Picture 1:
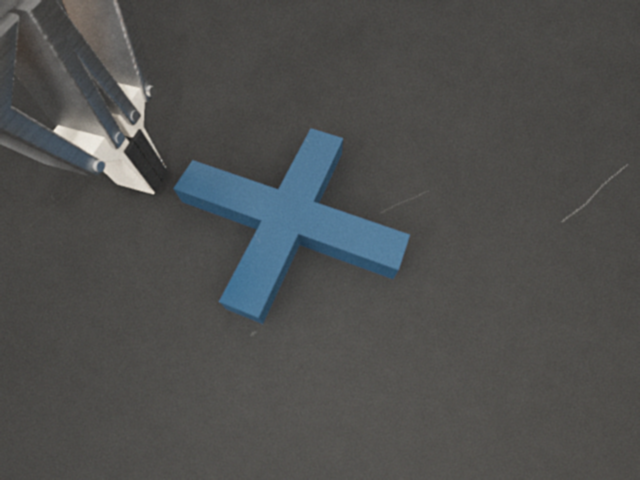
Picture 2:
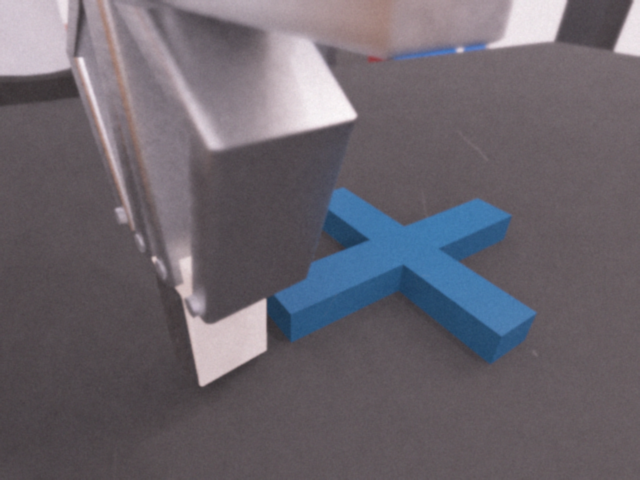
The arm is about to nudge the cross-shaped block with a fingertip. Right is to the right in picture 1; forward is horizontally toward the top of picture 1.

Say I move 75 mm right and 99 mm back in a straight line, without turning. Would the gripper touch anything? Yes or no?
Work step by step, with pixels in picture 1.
Path of the gripper's tip: (142, 177) to (273, 377)
Height above the table: 8 mm to 8 mm
After 13 mm, a finger hits the cross-shaped block at (177, 193).
Answer: Yes
